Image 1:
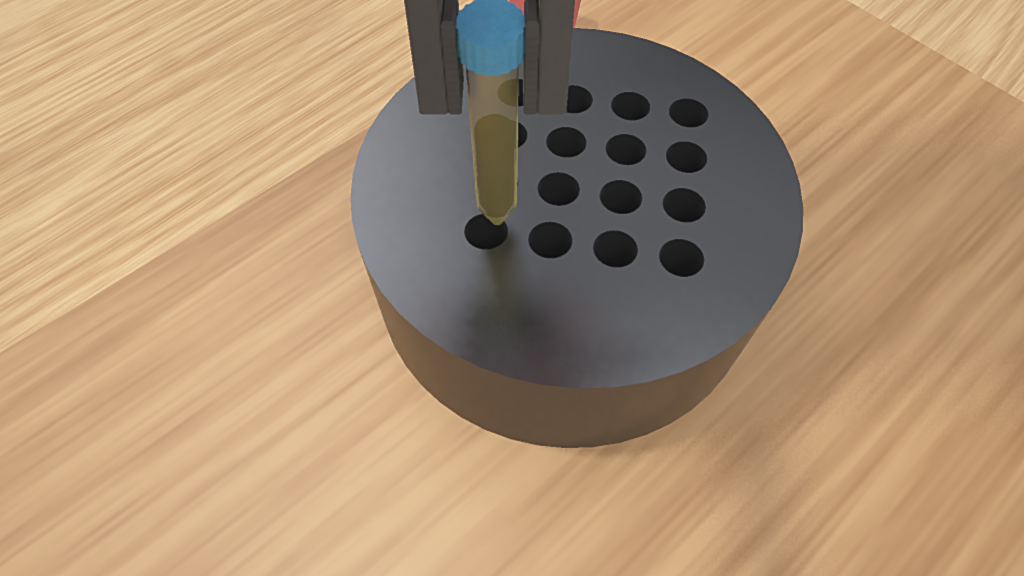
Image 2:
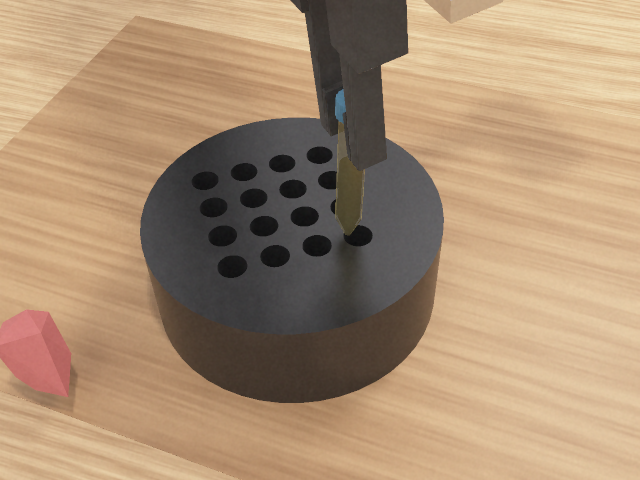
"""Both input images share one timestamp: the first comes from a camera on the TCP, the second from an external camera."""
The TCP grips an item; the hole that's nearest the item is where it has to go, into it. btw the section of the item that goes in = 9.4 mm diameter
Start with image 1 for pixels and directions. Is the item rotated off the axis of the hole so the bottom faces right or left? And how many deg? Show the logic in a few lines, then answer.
Bottom at (497, 221)
50 mm back along its center line: (492, 63)
If it were straight, that would be at (492, 56)
The difference has a component of 0.5 px left
At about 5.66 px/mm, that's 0.5 / 5.66 = 0.1 mm
Its upper end leans asin(0.1 / 50) = 0° that way
So: 0 deg
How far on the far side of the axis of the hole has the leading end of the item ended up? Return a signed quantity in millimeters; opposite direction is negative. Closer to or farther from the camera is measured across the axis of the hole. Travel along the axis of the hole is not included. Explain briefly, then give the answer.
Image 1: bottom at (497, 221), hole at (486, 231)
Image 2: bottom at (347, 233), hole at (358, 235)
Let g be the gap along the axis, d the offset away from image 1's camera, and s the offset to the right in image 1
s ≈ 2.8 mm
In image 1 it looks 2.3 mm out along the axis: 0.57 g + 0.82 d - 0.01 s = 2.3
In image 2 it looks 0.8 mm out along the axis: 0.69 g - 0.39 d + 0.62 s = 0.8
Solving: g = 0.2 mm, d = 2.7 mm
So: 2.7
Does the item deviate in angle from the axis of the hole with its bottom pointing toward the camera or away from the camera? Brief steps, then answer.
If it were straight, the item would be seen about 36° from end-on
It's seen about 34° from end-on
Its upper end leans 36 - 34 = 2° toward the camera, so its bottom points away from the camera
So: away
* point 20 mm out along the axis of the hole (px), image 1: (483, 177)
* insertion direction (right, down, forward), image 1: [0.00, 0.50, 0.87]
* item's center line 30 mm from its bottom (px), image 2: (350, 170)
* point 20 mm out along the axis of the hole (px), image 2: (358, 195)
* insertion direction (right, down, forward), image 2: [0.02, 0.68, 0.73]
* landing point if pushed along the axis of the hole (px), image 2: (347, 233)
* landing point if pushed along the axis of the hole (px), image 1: (497, 221)
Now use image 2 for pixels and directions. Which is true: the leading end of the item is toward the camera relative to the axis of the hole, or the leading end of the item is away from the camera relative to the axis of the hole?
away
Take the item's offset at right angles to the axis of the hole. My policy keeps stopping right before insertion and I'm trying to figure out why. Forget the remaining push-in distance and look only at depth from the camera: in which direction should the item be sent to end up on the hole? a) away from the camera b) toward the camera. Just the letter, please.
b
